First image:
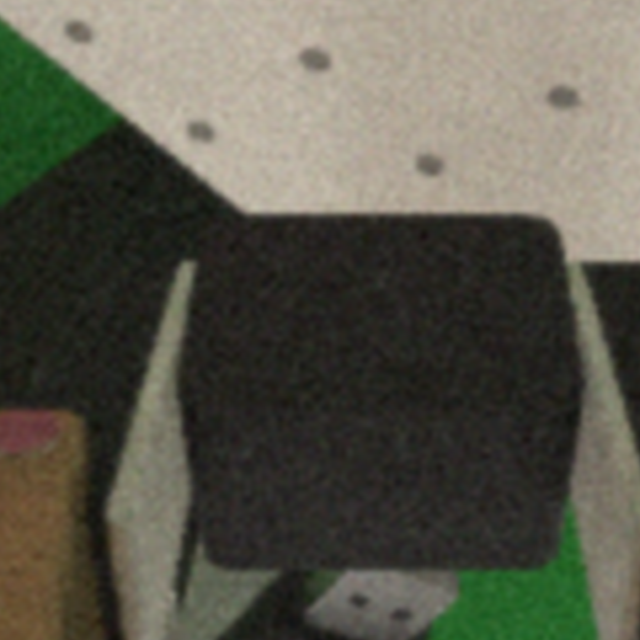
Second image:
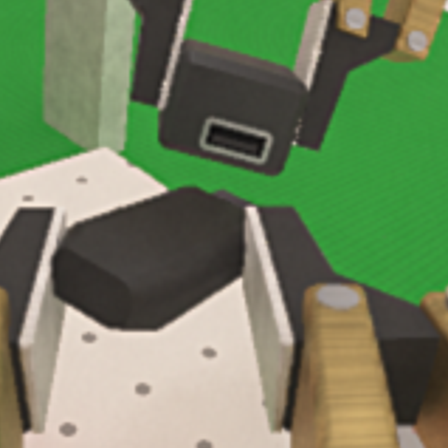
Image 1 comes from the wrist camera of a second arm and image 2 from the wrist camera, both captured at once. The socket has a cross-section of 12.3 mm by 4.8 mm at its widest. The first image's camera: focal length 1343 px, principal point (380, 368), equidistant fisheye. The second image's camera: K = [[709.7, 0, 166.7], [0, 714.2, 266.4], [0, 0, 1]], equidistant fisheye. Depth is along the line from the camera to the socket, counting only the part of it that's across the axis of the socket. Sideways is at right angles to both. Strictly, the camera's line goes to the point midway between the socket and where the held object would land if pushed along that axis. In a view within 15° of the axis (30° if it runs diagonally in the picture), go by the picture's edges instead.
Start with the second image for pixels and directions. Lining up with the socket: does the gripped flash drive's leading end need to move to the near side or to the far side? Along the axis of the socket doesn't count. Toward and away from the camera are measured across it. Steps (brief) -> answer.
The second image: tip at (247, 213), socket at (236, 140)
The first image: tip at (410, 561), socket at (400, 442)
Let g be the gap along the axis, d the offset away from the second image's camera, and s the offset to the right in the second image
s ≈ -2.5 mm
In the second image it looks 12.6 mm out along the axis: 0.3 g + 0.95 d + 0.03 s = 12.6
In the first image it looks 11.9 mm out along the axis: 0.68 g - 0.6 d + 0.41 s = 11.9
Solving: g = 24.1 mm, d = 5.7 mm
So: Near side
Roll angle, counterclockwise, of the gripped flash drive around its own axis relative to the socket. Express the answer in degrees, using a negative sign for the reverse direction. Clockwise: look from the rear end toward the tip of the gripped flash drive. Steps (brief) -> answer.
Across its tip, its midline runs from (218, 199) to (276, 228)
Matched to the socket, that would run from (218, 199) to (277, 227)
So it's rolled about 1° clockwise
So: -1
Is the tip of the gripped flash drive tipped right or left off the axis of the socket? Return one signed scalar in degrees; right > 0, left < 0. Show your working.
Tip at (247, 213)
30 mm back along its center line: (161, 254)
If it were straight, that would be at (272, 296)
The difference has a component of 92.7 px left
At about 7.21 px/mm, that's 92.7 / 7.21 = 12.9 mm
Its rear end leans asin(12.9 / 30) = 25° that way, so its tip points right
So: 25
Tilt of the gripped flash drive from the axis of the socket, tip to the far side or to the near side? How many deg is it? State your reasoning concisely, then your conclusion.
Tip at (247, 213)
30 mm back along its center line: (161, 254)
If it were straight, that would be at (272, 296)
The difference has a component of 60.5 px to the near side
At about 6.47 px/mm, that's 60.5 / 6.47 = 9.4 mm
Its rear end leans asin(9.4 / 30) = 18° that way, so its tip points to the far side
So: 18° to the far side
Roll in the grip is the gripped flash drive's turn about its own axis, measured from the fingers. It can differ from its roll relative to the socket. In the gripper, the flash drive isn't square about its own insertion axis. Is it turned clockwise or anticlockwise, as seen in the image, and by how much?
clockwise, 19°
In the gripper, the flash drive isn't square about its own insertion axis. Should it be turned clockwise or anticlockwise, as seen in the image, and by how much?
anticlockwise, 19°
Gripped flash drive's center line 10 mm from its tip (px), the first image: (358, 611)
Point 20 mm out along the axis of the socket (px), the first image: (398, 585)
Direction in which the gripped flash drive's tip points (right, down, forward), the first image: [0.53, -0.61, -0.58]
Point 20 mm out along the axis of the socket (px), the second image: (248, 172)
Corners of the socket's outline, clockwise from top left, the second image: (210, 121), (268, 137), (261, 159), (203, 144)
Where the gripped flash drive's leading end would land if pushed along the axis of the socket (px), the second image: (233, 169)
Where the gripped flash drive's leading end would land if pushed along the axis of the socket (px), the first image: (414, 390)
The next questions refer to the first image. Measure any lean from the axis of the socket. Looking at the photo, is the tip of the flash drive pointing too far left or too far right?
It's pointing too far right.
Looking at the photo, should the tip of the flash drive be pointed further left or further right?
It should be pointed further left.
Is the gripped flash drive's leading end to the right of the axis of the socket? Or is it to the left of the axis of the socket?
Right
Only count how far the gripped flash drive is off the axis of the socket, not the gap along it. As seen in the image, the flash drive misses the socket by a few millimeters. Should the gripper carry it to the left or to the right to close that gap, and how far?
To the left, 1.1 mm
